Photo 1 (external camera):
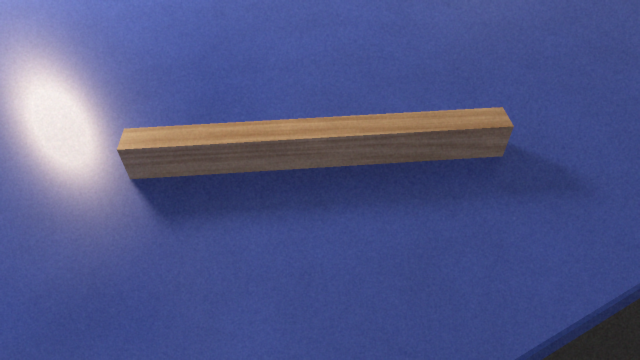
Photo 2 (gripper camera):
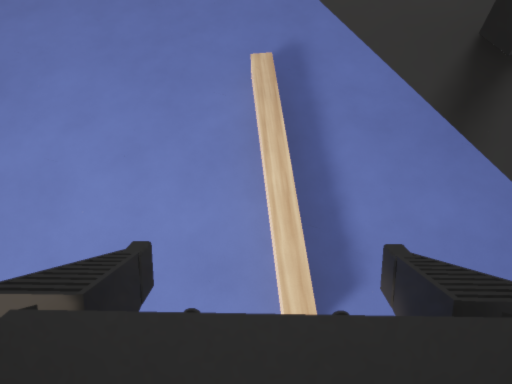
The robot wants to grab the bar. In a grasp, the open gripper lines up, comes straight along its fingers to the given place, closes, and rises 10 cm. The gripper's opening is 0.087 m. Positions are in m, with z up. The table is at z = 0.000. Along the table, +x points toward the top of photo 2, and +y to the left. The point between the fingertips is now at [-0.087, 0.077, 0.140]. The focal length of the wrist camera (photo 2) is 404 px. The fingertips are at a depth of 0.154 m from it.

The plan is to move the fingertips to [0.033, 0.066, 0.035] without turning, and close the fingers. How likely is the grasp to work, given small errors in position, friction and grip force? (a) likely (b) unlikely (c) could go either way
c

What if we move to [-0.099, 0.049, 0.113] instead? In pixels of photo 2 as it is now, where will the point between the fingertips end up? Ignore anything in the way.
[331, 315]

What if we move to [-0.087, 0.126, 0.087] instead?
[166, 306]
